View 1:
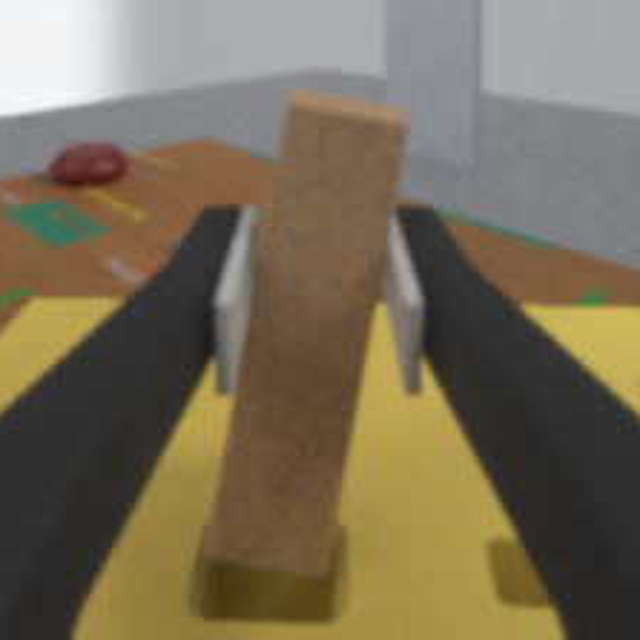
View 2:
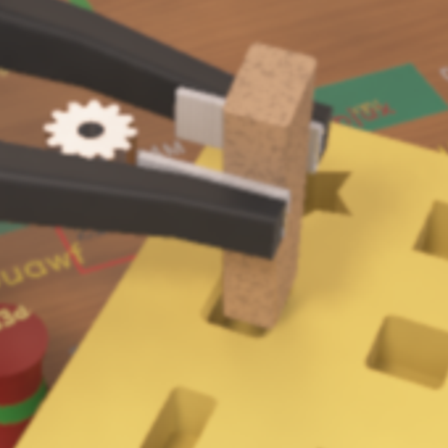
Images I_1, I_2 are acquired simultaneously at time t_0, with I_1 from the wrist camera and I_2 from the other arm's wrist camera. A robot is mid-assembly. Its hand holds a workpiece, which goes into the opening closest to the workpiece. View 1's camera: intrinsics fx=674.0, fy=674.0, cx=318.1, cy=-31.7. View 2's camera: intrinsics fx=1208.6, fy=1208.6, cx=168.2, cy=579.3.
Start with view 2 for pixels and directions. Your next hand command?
Tilt the workpiece's back end 2 deg to the right and 10 deg away from the viewer, pivoting on its tip. Shift the workpiece 3 mm to the left. Then slide it straight in.
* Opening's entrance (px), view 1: (271, 564)
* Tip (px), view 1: (268, 529)
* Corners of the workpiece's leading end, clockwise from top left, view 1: (217, 486), (326, 506), (327, 579), (203, 556)
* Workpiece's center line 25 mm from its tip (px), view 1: (294, 388)
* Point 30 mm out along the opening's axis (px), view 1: (271, 387)
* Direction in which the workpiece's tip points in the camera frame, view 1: [-0.18, 0.98, 0.00]
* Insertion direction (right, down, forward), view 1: [0.00, 1.00, 0.00]
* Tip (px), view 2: (260, 292)
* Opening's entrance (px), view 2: (247, 299)
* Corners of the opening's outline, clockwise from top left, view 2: (234, 264), (289, 281), (261, 334), (204, 316)
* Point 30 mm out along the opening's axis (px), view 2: (256, 213)
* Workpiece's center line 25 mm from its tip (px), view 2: (263, 233)
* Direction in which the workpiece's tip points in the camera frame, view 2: [0.04, 0.38, 0.92]
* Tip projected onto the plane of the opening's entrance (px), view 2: (259, 300)
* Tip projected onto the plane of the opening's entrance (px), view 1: (268, 547)
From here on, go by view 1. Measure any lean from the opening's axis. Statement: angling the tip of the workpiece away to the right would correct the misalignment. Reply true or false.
true
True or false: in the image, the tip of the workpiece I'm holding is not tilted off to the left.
False
